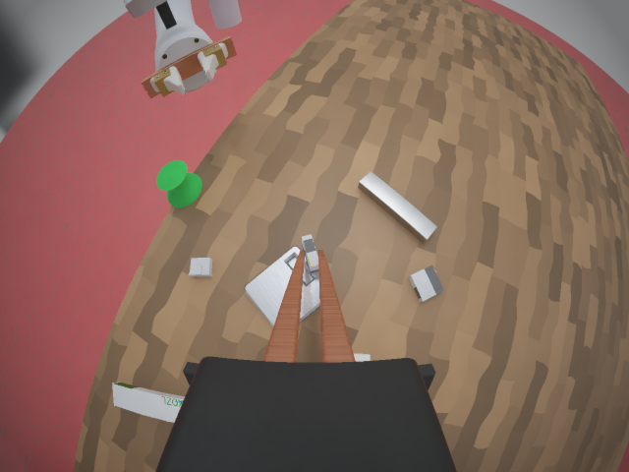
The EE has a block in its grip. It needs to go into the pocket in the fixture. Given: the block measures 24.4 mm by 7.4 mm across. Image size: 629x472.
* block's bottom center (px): (310, 258)
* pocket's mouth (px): (300, 269)
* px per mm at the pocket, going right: 1.2
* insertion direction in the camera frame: [0.04, 0.36, 0.93]
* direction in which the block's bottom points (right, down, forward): [-0.04, 0.36, 0.93]

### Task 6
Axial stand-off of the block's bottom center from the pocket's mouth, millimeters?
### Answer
Hard to tell from nearly end-on: probably 0 to 11 mm. A side view would help.
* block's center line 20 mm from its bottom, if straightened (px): (308, 251)
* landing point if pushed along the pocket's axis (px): (310, 259)
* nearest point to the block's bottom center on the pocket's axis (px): (300, 268)

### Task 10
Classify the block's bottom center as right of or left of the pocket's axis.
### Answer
right

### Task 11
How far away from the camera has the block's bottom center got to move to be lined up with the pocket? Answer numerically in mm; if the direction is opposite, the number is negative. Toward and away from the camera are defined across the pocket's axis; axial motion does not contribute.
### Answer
-5.9

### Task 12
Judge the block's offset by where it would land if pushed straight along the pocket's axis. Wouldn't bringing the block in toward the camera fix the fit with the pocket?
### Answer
Yes

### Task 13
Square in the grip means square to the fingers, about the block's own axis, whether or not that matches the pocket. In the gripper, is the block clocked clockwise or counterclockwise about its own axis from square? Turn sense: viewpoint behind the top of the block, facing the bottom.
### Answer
counterclockwise

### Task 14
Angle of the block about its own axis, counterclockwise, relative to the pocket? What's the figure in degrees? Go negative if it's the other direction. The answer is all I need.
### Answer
-24.1

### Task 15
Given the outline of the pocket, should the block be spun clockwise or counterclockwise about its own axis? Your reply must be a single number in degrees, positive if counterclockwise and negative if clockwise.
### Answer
24.1

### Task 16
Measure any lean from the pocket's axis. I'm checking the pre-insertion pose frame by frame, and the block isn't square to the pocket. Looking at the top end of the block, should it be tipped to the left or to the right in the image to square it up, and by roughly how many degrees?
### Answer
To the left, about 4.0°

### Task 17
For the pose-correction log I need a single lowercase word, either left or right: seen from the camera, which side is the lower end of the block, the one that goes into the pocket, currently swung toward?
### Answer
left
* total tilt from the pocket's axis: 4.2 deg
